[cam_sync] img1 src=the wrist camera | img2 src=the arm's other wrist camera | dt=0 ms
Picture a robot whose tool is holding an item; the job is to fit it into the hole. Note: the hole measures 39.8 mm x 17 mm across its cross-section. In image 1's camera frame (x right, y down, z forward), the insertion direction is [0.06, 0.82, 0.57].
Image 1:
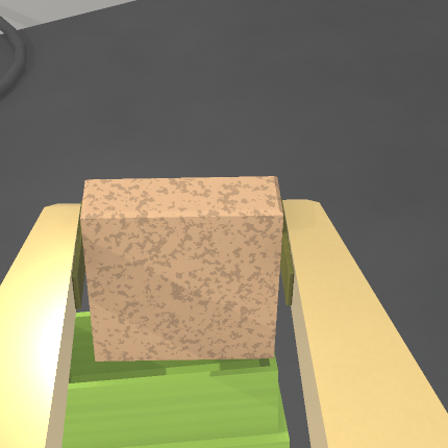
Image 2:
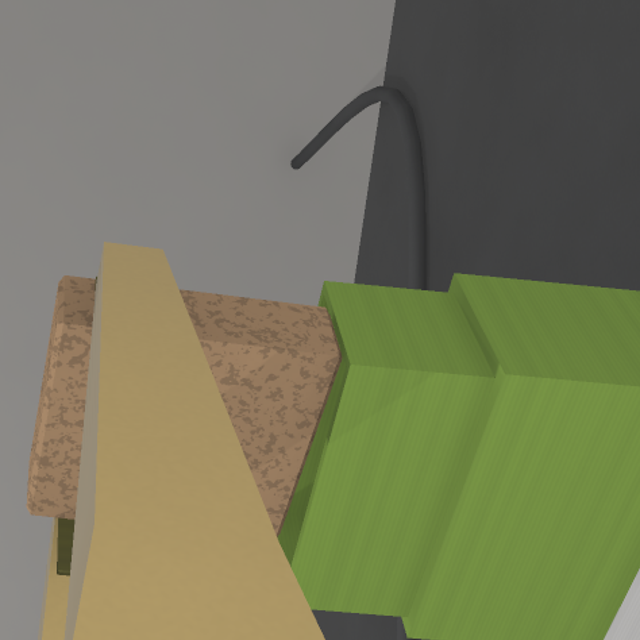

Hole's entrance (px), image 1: x=161, y=341
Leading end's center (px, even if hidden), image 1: x=184, y=341
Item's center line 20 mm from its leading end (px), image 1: x=182, y=263
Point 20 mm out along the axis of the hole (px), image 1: x=152, y=263
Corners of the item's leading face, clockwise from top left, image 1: x=102, y=325, x=265, y=322, x=269, y=358, x=99, y=360
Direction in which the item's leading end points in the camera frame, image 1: [0.02, 0.81, 0.58]
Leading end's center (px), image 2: x=304, y=428
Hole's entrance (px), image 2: x=302, y=447
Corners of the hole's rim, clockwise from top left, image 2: x=323, y=293, x=346, y=366, x=283, y=594, x=268, y=511
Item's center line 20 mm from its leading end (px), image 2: x=158, y=411
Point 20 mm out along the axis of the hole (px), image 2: x=159, y=434
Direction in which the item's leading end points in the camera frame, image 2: [0.99, 0.12, 0.09]
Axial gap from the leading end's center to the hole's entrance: 1 mm
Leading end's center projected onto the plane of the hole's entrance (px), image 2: x=311, y=428
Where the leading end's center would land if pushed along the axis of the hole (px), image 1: x=184, y=344
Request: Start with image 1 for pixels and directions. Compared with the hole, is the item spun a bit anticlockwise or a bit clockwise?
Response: clockwise
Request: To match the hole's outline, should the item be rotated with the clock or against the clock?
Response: against
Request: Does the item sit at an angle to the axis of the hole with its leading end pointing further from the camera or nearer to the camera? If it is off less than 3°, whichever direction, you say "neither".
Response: neither
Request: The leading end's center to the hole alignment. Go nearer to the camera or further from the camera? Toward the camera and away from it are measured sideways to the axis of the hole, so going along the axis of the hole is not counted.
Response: Further
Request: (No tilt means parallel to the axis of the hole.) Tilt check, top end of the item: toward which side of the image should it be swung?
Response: Left
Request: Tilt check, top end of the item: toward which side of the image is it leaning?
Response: Right
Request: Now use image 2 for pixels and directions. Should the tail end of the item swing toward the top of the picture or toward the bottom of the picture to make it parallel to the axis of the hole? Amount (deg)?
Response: Down, 1°
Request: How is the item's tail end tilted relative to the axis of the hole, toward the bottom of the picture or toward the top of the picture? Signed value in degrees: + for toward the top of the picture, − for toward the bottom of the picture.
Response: 1
